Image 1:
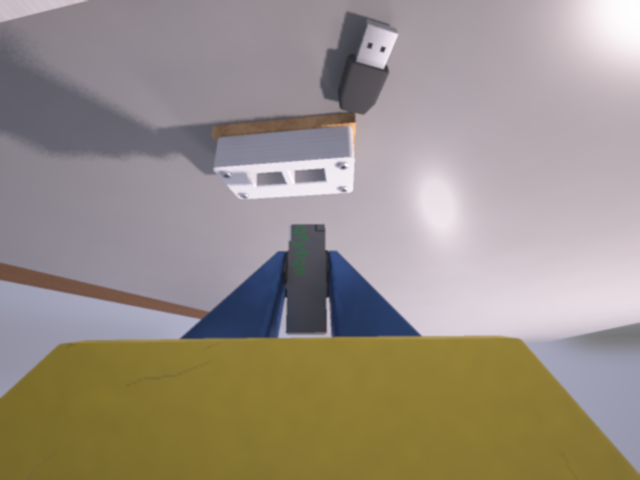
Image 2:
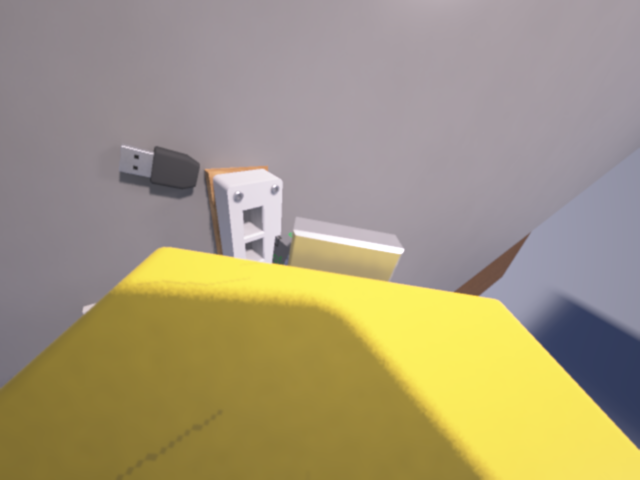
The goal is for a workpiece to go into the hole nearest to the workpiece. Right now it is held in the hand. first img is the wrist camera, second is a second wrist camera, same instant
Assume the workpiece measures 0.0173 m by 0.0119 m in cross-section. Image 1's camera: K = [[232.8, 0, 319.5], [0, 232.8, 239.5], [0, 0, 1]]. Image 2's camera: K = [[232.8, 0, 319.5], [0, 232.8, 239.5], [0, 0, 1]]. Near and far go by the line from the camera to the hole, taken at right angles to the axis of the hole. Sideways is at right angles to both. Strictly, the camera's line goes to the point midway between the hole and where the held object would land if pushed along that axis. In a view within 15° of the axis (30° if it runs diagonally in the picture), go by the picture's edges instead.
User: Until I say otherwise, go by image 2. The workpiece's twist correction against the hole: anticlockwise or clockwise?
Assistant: The twist correction is anticlockwise.
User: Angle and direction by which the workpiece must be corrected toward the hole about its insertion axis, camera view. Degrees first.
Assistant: 6° counterclockwise
